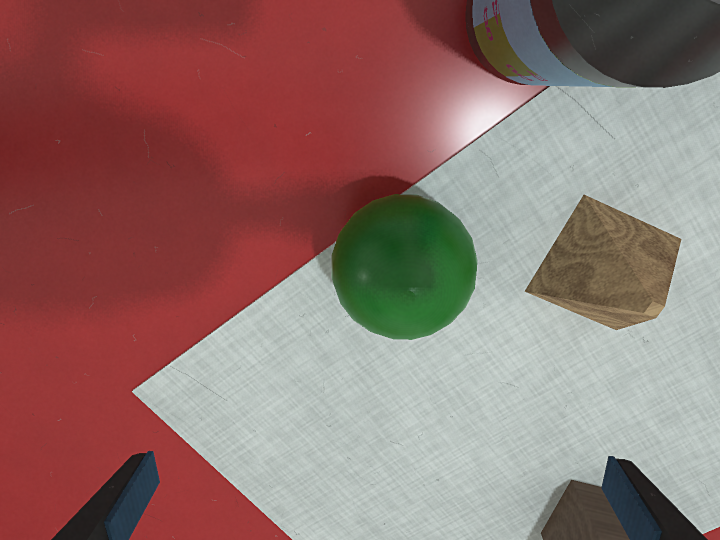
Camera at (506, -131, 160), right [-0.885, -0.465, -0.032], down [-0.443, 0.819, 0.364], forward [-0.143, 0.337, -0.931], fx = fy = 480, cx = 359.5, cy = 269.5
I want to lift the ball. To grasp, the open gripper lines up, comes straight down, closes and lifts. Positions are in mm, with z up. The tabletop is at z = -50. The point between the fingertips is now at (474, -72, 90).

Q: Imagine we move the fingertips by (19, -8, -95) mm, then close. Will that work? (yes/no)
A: no

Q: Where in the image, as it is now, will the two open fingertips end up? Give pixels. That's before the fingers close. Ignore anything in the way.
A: (227, 234) and (458, 233)

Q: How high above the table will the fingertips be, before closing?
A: 45 mm

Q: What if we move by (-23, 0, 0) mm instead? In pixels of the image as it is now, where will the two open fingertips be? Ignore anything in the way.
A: (269, 511) and (703, 518)

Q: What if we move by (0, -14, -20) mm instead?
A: (216, 354) and (603, 356)
